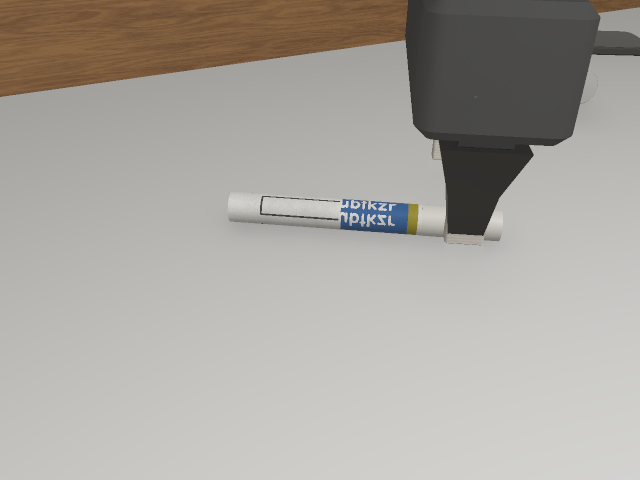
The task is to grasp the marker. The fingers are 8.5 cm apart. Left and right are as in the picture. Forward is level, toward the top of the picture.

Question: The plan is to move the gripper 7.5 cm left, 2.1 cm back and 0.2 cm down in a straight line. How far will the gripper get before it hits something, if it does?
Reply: All the way
